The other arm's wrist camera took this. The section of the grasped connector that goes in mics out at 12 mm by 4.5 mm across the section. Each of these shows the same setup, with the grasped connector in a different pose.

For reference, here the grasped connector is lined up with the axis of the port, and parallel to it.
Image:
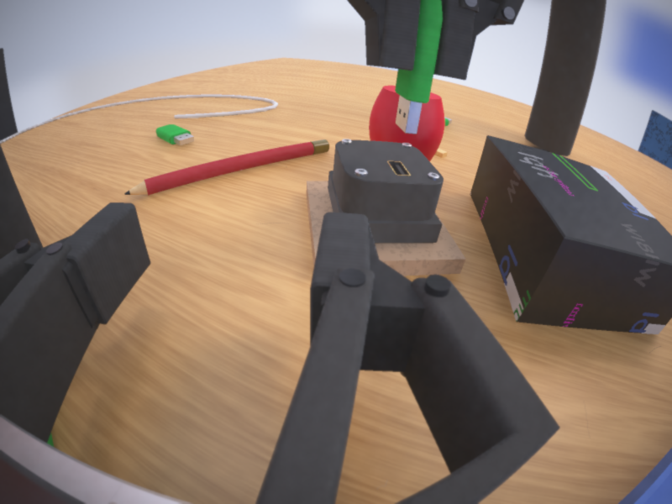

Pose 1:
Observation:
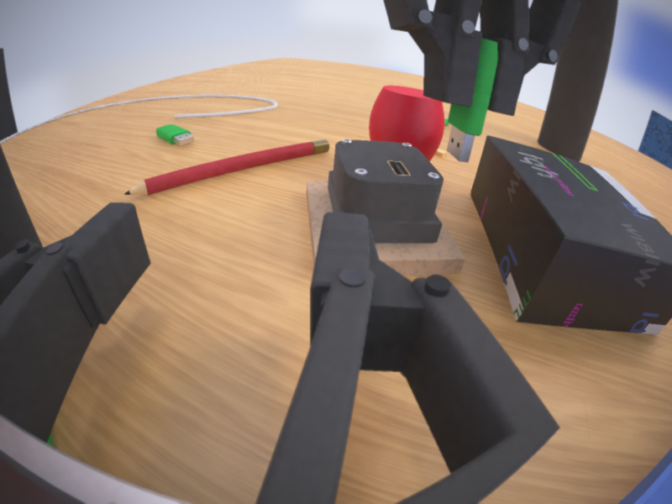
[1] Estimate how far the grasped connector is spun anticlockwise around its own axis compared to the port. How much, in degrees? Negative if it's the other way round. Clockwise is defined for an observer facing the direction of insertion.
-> 0
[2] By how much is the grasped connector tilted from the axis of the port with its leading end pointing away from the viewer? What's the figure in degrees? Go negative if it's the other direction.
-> -1
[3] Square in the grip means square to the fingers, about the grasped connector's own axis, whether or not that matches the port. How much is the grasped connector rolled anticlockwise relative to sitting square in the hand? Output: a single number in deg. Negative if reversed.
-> 0

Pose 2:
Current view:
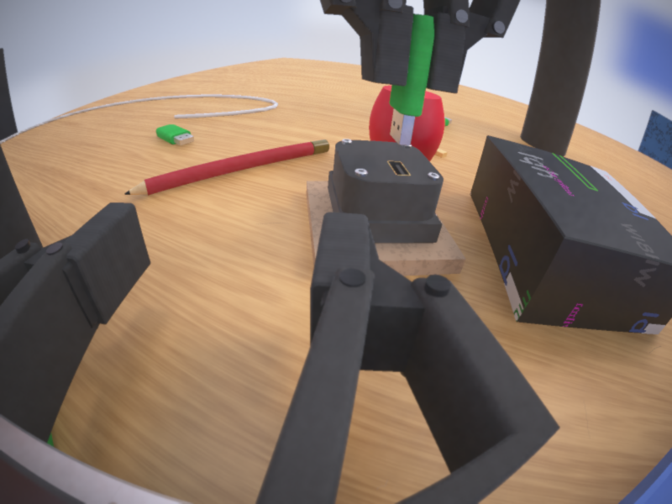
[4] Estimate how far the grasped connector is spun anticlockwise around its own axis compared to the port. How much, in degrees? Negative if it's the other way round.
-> 0
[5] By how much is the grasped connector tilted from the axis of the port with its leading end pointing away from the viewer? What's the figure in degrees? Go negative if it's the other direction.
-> 0
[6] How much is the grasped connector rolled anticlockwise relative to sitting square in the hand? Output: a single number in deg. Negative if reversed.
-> 0

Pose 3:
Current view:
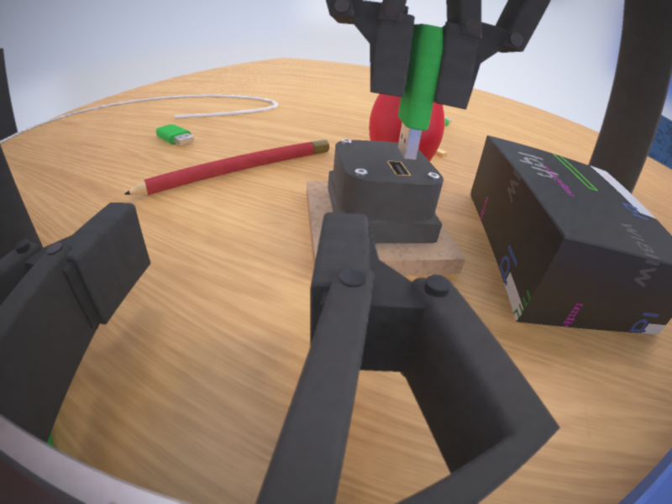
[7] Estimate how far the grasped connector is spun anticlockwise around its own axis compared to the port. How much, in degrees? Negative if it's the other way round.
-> -6
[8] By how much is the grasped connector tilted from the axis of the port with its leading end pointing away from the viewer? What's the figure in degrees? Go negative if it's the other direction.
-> 0
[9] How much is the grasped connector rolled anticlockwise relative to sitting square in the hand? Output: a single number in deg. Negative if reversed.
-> 10
